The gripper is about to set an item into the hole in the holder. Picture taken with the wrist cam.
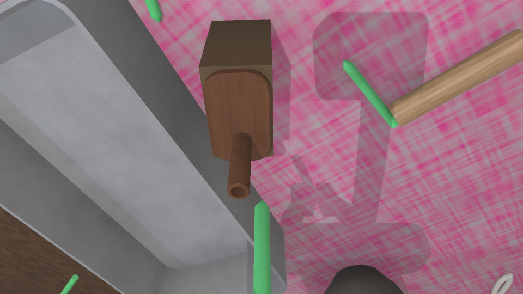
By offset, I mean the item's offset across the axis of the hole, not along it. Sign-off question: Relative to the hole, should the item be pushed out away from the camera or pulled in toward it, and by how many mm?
In toward the camera, 1.2 mm

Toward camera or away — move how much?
1.2 mm toward the camera.

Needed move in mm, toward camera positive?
1.2 mm

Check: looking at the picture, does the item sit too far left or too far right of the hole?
Too far right
